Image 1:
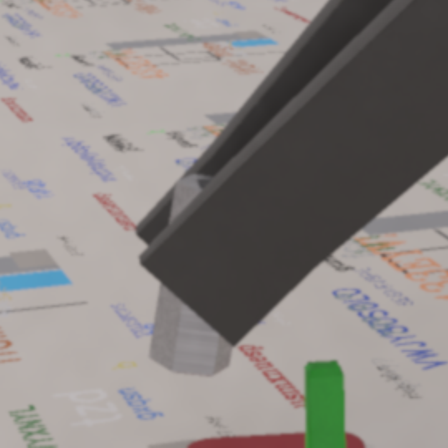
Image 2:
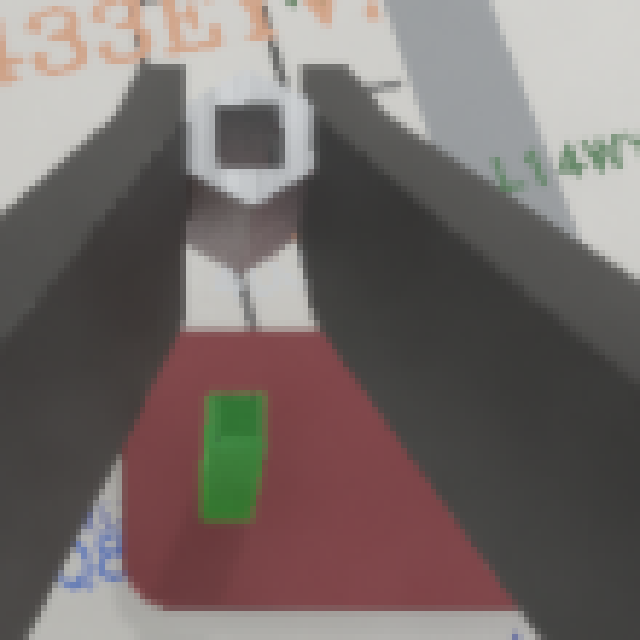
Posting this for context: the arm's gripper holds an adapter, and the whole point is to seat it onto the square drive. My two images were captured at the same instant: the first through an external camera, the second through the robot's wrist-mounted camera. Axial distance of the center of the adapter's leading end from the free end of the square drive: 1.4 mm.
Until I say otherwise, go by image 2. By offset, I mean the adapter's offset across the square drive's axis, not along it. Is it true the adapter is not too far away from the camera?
No
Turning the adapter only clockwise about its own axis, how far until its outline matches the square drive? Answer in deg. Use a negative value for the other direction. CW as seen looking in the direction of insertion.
+2
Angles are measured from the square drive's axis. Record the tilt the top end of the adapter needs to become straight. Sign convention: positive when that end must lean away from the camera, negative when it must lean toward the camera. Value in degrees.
10°
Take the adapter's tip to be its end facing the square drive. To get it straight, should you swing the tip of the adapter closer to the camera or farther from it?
closer
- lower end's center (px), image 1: (188, 363)
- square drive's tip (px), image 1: (324, 364)
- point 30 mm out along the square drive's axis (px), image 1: (320, 195)
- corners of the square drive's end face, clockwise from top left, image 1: (307, 360), (337, 358), (340, 368), (310, 370)
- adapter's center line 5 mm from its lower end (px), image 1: (193, 335)
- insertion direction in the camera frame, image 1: [0.02, 0.98, 0.18]
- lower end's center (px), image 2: (238, 216)
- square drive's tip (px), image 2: (237, 417)
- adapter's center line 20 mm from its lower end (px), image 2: (245, 168)
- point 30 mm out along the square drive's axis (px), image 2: (251, 314)
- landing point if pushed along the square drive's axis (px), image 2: (237, 221)
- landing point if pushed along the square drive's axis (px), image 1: (189, 370)
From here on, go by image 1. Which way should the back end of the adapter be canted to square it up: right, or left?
It should be canted left.
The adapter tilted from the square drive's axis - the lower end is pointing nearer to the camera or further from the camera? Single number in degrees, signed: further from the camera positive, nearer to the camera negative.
0
